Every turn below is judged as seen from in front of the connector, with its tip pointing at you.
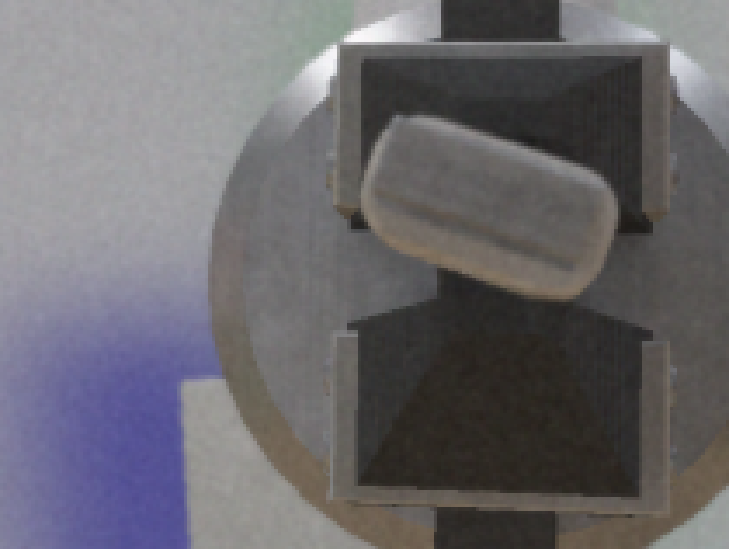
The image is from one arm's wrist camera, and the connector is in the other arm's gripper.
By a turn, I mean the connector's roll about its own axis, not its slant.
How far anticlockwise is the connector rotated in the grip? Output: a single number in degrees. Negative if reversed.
-18.5
